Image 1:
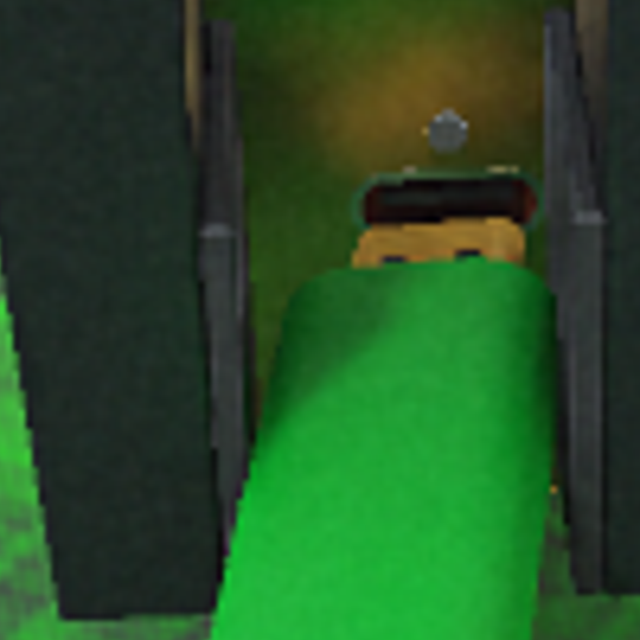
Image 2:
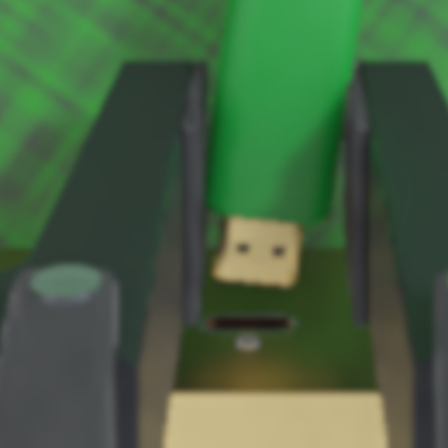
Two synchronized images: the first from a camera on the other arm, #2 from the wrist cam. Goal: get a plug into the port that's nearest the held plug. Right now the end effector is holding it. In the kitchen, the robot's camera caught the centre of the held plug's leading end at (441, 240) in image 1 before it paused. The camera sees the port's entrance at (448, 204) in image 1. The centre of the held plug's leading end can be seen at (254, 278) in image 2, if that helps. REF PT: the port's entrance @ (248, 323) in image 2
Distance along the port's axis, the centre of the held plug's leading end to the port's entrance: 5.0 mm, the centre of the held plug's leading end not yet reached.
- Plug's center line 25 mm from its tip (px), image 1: (382, 572)
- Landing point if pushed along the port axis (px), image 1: (437, 186)
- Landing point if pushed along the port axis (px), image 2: (254, 328)
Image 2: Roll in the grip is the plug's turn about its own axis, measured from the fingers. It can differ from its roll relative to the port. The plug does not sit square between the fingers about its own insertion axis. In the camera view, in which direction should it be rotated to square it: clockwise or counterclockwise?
Clockwise
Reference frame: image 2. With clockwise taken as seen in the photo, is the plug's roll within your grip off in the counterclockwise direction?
Yes
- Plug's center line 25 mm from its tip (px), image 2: (290, 30)
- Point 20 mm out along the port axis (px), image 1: (468, 436)
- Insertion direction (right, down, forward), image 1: [-0.09, -0.63, 0.77]
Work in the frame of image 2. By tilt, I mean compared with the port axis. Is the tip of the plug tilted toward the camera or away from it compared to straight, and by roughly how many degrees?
Toward the camera, 3°
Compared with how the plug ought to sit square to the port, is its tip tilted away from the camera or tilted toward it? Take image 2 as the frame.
Toward it
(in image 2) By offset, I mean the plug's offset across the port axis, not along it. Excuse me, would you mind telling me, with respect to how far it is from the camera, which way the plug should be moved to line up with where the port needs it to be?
Farther from the camera
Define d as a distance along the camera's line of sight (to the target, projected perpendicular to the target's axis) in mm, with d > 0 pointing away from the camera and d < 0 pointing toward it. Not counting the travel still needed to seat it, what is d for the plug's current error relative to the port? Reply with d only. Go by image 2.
-1
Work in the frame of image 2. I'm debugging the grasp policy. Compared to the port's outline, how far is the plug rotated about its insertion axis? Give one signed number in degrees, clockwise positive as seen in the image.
-8°
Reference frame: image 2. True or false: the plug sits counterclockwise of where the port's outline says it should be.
True.
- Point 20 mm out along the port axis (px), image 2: (248, 126)
